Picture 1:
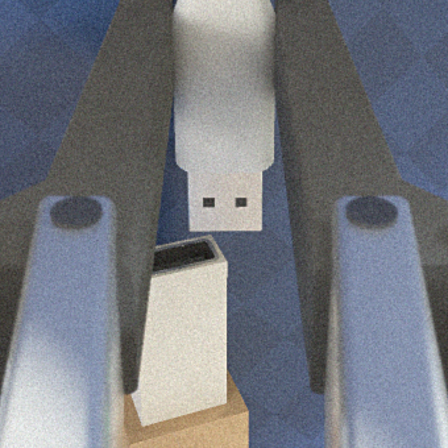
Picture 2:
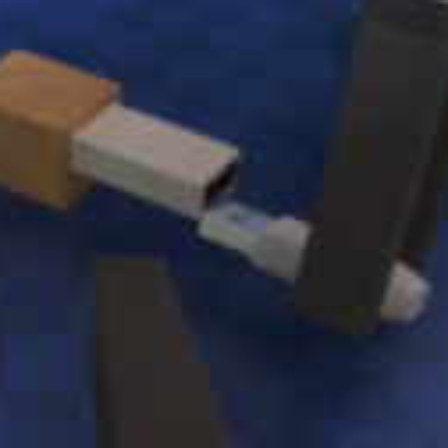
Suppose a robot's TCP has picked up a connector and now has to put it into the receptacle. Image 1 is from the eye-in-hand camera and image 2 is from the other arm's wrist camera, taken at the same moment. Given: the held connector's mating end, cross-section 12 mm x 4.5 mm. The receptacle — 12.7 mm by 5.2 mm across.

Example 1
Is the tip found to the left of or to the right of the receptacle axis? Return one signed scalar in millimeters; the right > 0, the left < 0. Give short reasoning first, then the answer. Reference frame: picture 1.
Tip at (225, 224), receptacle at (174, 257)
Gap along the axis ≈ 4.0 mm
Pushed straight in, it lands at (225, 244)
Its miss has a component of 50.8 px to the right
Scale that way ≈ 6.01 px/mm
Offset = 50.8 / 6.01 = 8.5 mm
Final answer: 8.5
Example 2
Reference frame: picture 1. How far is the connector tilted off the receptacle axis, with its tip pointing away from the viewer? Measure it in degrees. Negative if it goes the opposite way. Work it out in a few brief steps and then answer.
If it were straight, the connector would be seen about 55° from end-on
It's seen about 56° from end-on
Its rear end leans 56 - 55 = 1° away from the viewer, so its tip points toward the viewer
Final answer: -1
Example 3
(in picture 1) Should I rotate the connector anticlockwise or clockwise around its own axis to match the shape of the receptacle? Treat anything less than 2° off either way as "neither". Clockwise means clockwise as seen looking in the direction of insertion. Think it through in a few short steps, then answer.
Across its tip, its midline runs from (189, 224) to (261, 224)
Matched to the receptacle, that would run from (191, 231) to (258, 217)
So it's rolled about 20° clockwise
Final answer: anticlockwise
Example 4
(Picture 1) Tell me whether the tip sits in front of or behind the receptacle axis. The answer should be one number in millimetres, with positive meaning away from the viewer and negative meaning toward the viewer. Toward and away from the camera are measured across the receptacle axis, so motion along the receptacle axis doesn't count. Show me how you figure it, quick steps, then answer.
Picture 1: tip at (225, 224), receptacle at (174, 257)
Picture 2: tip at (214, 216), receptacle at (219, 184)
Let g be the gap along the axis, d the offset away from picture 1's camera, and s the offset to the right in picture 1
s ≈ 8.5 mm
In picture 1 it looks 5.0 mm out along the axis: 0.8 g + 0.59 d - 0.02 s = 5.0
In picture 2 it looks 6.1 mm across the axis (down is positive): 0.94 d + 0.35 s = 6.1
Solving: g = 4.0 mm, d = 3.3 mm
Final answer: 3.3
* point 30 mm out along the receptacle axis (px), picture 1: (170, 93)
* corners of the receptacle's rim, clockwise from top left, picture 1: (133, 256), (205, 240), (216, 258), (141, 274)
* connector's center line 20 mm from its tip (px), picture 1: (224, 117)
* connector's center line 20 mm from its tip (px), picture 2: (306, 255)
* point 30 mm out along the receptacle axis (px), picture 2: (356, 239)
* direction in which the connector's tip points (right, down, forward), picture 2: [-0.81, -0.39, 0.44]
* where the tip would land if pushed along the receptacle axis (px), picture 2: (196, 209)
